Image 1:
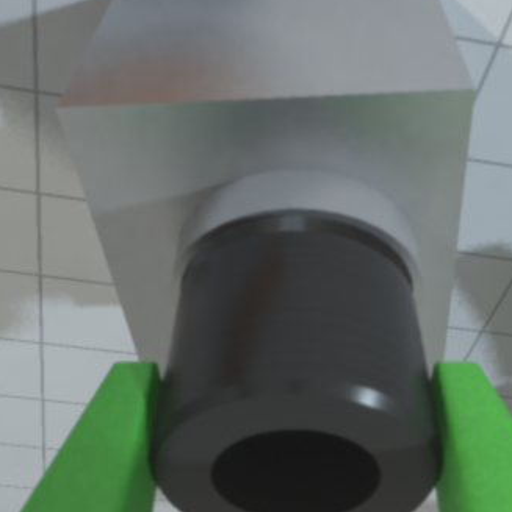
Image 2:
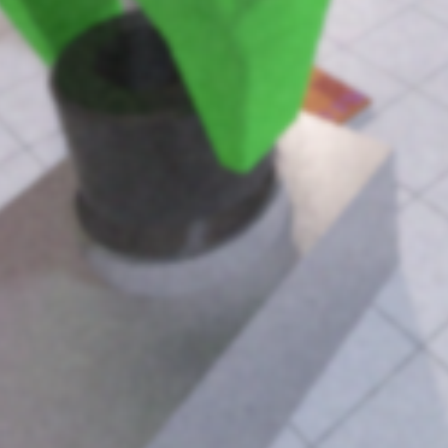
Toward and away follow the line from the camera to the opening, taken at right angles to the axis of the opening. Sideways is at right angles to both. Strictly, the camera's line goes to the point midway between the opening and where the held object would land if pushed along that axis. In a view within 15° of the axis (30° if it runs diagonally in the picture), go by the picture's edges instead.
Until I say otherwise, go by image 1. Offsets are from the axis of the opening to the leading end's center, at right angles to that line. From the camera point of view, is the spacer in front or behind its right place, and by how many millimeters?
In front, 1.8 mm
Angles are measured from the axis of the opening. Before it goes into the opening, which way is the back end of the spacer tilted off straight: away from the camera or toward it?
The back end is tilted 3° toward the camera.
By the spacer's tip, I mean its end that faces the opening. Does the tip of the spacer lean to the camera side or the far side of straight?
It leans to the far side, by 3°.
